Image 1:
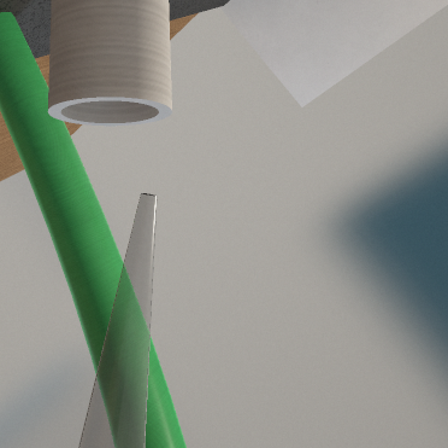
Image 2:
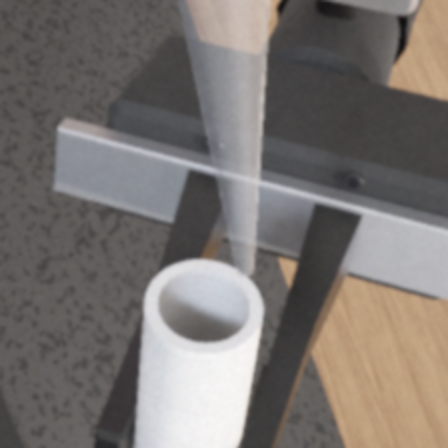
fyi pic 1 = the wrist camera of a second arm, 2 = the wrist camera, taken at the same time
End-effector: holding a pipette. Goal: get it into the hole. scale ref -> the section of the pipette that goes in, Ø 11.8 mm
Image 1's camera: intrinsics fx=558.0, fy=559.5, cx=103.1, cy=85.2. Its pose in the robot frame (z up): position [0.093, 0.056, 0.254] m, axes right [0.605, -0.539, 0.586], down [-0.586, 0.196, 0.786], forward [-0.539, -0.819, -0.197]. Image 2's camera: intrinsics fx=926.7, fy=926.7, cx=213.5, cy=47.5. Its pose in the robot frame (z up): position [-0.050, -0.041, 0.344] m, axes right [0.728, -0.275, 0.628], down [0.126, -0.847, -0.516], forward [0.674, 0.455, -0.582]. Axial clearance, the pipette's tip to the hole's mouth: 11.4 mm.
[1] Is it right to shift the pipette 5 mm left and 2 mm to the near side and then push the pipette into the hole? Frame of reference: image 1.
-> Not yet. Tilt the pipette's back end 9° right, pivoting on its tip. Then make that move, and guide it straight in.
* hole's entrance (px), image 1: (109,113)
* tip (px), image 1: (149,194)
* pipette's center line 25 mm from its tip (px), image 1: (120,387)
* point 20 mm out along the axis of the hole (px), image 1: (109,258)
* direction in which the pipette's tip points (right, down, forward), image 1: [0.17, -0.95, 0.26]
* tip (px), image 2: (245,270)
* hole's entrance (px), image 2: (204,304)
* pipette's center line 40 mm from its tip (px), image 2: (226,30)
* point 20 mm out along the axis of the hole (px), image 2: (216,208)
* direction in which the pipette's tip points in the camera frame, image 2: [0.07, 0.84, 0.54]
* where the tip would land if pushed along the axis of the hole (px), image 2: (236,323)
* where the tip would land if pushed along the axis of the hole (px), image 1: (147,115)
